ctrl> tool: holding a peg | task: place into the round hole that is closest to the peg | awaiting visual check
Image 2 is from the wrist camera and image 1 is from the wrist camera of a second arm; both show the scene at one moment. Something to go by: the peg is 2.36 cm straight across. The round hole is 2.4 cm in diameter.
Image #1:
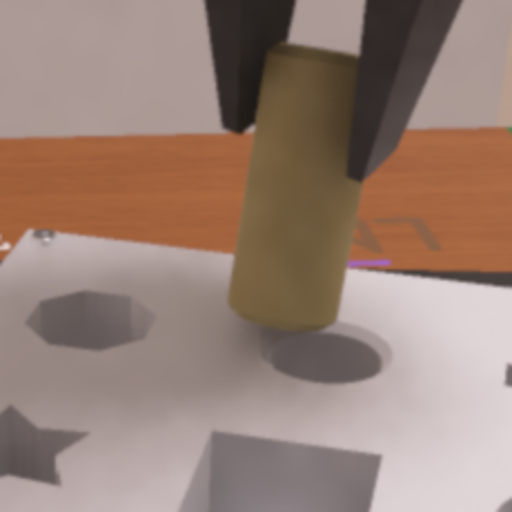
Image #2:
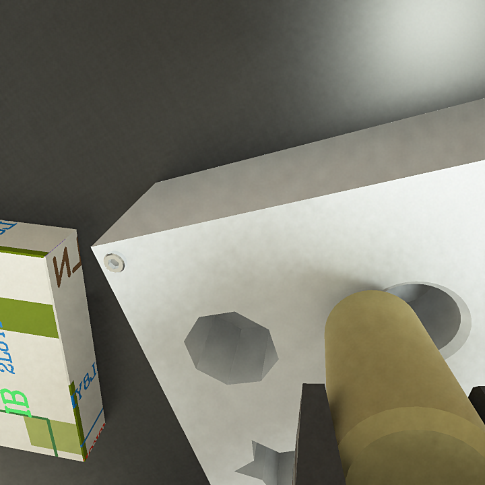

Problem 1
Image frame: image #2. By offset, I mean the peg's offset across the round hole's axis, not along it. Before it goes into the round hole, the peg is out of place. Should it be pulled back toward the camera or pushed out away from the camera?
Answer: Pushed out

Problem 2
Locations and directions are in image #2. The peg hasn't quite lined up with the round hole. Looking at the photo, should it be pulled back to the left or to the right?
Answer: It should be pulled back to the right.

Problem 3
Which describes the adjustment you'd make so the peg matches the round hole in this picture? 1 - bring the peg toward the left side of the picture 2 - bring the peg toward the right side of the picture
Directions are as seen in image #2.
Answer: 2

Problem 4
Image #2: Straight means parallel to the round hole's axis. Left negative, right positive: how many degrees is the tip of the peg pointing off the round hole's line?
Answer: -4°

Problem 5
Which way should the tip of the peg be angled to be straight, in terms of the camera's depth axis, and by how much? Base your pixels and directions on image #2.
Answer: Toward the camera, 16°

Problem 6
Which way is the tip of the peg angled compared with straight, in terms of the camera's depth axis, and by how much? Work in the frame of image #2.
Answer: Away from the camera, 16°
